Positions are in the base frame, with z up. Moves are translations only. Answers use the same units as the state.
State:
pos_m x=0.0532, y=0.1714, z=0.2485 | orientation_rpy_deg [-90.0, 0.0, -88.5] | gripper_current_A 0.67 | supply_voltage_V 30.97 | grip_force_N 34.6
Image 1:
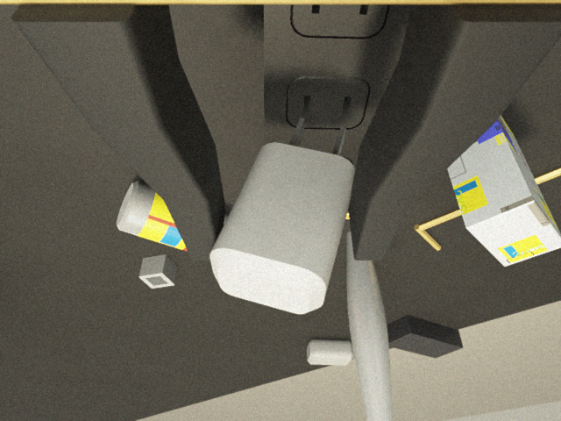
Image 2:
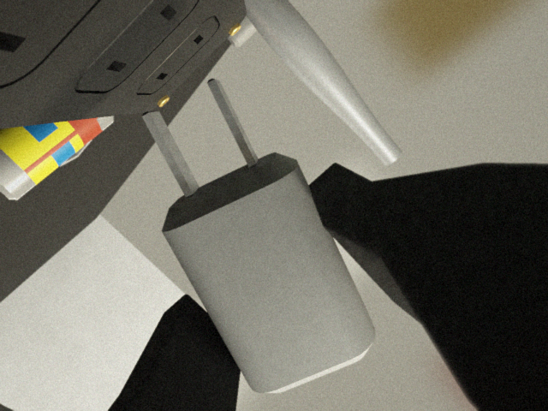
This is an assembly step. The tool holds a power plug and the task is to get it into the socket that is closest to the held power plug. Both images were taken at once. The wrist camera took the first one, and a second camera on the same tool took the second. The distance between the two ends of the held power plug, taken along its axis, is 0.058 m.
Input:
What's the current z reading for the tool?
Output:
0.2485

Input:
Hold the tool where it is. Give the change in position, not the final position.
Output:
x=0.0000, y=0.0000, z=0.0000

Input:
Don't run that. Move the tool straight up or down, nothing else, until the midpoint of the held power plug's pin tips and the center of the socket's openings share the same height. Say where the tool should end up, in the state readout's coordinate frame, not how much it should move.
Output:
x=0.0532, y=0.1714, z=0.2378
